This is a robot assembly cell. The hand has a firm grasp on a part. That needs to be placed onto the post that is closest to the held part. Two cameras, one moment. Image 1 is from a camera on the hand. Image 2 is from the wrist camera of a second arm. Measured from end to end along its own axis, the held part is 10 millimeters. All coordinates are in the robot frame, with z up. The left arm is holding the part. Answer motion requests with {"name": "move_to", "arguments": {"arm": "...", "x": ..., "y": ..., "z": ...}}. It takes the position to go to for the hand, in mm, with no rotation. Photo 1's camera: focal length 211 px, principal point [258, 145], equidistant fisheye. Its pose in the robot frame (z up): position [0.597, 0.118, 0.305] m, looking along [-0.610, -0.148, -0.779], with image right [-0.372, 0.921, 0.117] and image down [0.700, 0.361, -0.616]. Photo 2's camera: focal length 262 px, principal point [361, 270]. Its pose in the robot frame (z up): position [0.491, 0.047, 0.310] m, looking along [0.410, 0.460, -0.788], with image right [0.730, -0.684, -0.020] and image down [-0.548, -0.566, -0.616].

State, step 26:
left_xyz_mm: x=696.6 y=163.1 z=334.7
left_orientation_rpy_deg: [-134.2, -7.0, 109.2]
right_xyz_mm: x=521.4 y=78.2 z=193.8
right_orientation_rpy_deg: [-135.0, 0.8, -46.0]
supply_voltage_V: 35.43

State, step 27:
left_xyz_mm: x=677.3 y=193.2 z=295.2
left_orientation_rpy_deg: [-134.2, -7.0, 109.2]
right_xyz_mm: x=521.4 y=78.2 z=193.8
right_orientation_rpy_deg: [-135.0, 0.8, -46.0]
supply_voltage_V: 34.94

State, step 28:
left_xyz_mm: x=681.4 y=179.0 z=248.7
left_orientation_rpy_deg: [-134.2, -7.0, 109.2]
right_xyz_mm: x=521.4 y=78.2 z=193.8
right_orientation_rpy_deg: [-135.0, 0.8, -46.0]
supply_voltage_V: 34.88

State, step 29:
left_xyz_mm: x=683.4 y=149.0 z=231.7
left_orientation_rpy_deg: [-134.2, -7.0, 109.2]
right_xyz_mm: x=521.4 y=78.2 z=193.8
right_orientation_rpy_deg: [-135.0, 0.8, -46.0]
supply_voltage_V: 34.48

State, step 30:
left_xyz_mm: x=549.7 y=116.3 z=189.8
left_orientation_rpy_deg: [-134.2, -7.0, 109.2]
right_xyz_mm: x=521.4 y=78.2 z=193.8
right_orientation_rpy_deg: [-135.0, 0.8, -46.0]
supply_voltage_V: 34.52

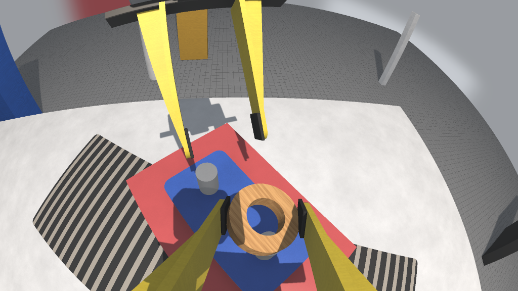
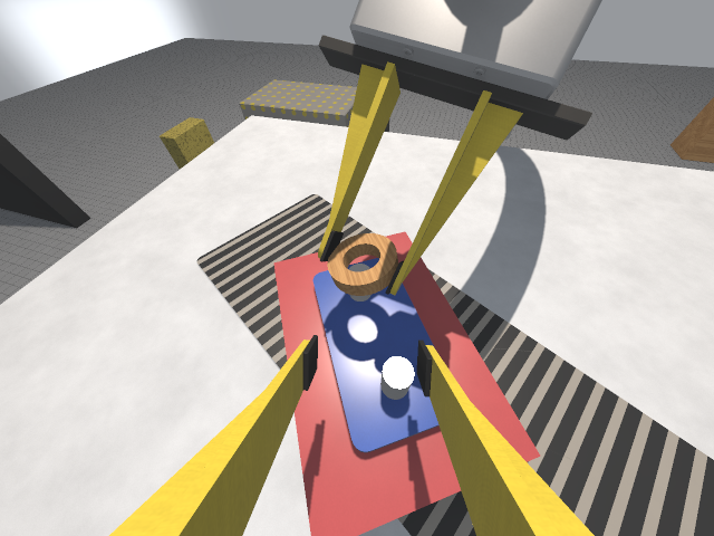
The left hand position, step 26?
x=696.6 y=163.1 z=334.7
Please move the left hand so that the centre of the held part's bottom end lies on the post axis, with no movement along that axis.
{"name": "move_to", "arguments": {"arm": "left", "x": 554.8, "y": 127.0, "z": 189.8}}
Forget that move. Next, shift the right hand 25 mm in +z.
{"name": "move_to", "arguments": {"arm": "right", "x": 521.4, "y": 78.2, "z": 218.8}}
